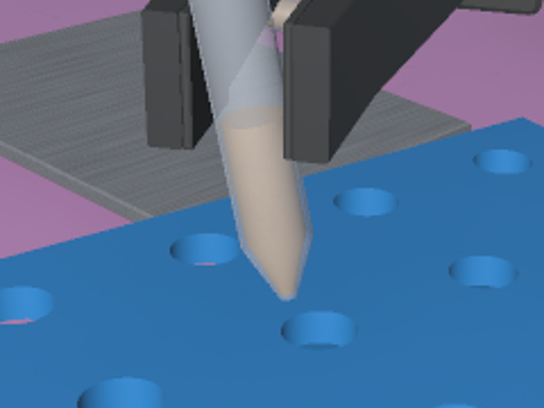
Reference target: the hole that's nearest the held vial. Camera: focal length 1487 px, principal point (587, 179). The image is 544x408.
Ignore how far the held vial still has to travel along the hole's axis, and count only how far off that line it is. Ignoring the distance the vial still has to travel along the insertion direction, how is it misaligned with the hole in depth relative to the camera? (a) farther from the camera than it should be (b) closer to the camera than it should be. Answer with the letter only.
a
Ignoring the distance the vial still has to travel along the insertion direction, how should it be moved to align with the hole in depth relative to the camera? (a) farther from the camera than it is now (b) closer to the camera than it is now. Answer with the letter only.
b
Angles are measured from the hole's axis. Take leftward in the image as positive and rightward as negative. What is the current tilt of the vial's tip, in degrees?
-10°
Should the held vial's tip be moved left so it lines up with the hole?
No
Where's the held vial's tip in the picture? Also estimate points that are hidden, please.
(288, 296)
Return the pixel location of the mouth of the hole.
(319, 330)
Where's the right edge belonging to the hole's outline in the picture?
(358, 329)
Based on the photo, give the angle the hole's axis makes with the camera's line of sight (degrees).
60
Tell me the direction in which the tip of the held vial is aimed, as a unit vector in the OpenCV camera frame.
[0.09, 0.91, 0.41]
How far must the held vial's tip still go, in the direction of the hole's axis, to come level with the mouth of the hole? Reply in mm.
6.0 mm
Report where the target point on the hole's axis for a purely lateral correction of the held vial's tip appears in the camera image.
(320, 299)
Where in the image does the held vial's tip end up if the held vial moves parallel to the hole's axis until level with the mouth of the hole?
(288, 327)
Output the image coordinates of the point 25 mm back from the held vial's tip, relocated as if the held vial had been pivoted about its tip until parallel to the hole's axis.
(288, 161)
